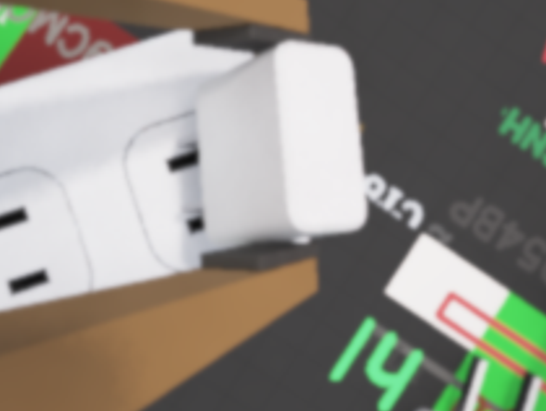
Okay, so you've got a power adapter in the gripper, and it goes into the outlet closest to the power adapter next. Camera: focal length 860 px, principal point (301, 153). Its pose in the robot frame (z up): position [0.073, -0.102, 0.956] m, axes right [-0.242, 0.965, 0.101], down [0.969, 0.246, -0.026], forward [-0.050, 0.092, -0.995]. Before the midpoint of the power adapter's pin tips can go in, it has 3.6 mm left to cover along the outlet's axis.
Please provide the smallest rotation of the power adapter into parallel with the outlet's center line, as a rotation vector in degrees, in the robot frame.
[28, 17, 0]

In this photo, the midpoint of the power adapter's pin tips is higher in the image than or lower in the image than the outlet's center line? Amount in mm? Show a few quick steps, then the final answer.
Tip at (191, 177), outlet at (196, 190)
Gap along the axis ≈ 3.6 mm
Pushed straight in, it lands at (191, 177)
Its miss has a component of 13.7 px up in the image
Scale that way ≈ 5.03 px/mm
Offset = 13.7 / 5.03 = 2.7 mm
Final answer: higher, 2.7 mm

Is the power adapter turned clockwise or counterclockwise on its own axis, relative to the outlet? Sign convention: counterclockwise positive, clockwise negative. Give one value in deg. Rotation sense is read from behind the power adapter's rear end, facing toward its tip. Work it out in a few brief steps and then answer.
Across its tip, its midline runs from (188, 141) to (193, 213)
Matched to the outlet, that would run from (179, 142) to (202, 211)
So it's rolled about 16° clockwise
Final answer: -16

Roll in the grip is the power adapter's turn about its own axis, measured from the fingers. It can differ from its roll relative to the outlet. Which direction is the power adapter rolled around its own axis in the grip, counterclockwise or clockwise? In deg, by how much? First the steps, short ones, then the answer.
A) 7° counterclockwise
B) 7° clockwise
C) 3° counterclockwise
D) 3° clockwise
Across its tip, its midline runs from (188, 141) to (193, 213)
Square in the fingers, that would run from (186, 141) to (195, 213)
So it's rolled about 3° clockwise
Final answer: D

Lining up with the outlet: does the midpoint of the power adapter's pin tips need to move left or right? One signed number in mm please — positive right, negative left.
0.9

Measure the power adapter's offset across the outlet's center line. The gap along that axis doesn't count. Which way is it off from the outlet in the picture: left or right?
Left

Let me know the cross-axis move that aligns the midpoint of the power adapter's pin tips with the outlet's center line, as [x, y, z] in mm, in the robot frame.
[2.4, 1.6, 0.0]

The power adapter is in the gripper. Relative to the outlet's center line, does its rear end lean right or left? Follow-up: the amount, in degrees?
right, 31°

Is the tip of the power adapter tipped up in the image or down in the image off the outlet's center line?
down

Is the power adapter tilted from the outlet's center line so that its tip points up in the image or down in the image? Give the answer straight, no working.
down
